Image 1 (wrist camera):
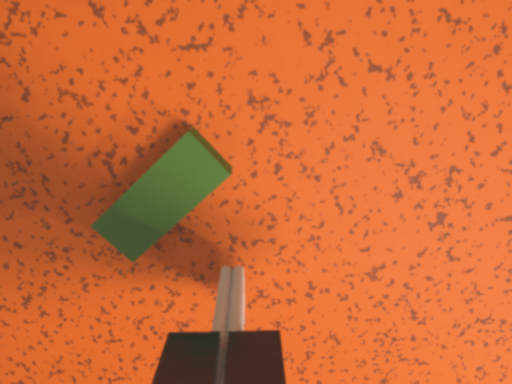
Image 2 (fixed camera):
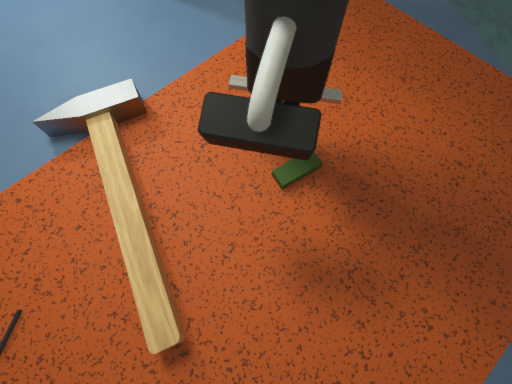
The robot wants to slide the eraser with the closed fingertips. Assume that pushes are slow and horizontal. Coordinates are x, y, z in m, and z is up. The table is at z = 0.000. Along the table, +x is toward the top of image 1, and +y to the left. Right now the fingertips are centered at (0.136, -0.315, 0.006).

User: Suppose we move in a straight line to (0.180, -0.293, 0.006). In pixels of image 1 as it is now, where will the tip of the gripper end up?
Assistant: (169, 180)

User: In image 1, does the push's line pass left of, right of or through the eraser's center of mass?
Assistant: Right of it

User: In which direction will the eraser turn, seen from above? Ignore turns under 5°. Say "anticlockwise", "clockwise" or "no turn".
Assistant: anticlockwise
